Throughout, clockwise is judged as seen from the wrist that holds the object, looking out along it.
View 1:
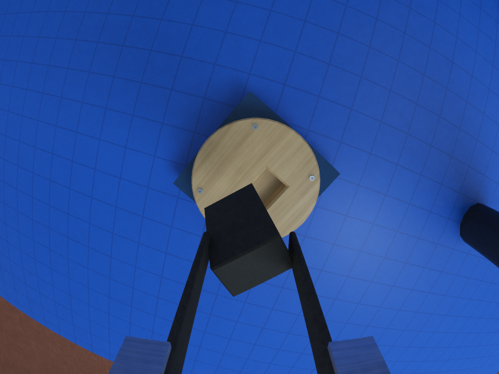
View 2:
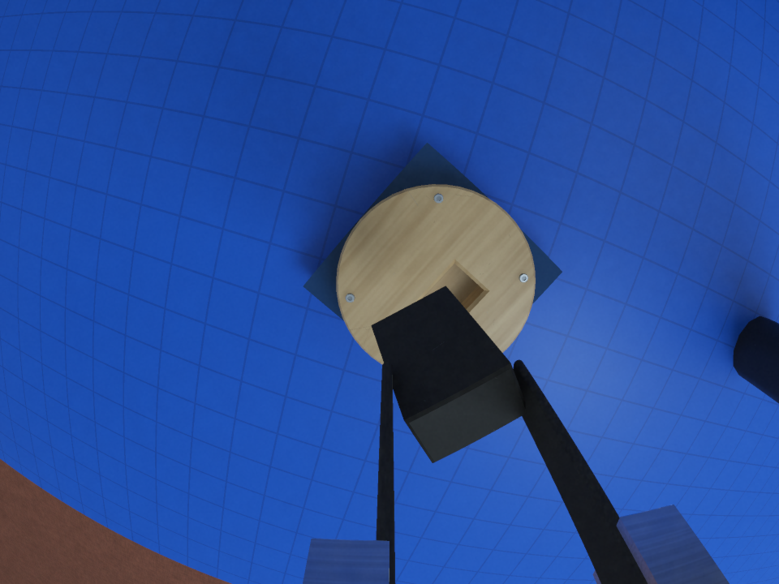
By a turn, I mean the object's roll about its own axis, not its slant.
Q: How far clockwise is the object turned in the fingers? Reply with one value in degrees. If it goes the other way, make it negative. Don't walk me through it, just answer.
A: -26
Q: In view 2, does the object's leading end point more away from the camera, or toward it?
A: away
